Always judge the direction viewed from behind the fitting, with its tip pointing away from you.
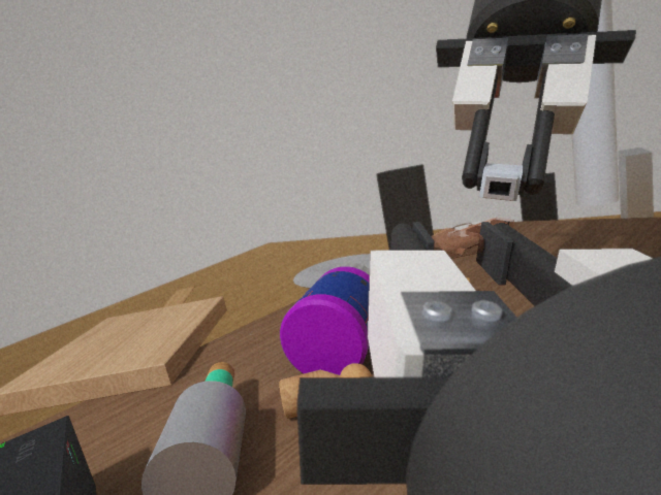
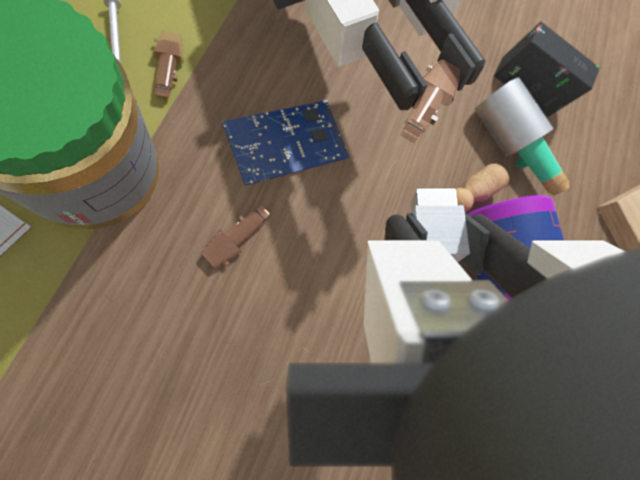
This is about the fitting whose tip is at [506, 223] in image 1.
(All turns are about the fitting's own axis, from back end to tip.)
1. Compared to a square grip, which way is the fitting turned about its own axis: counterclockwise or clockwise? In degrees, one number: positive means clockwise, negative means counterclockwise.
-9.8
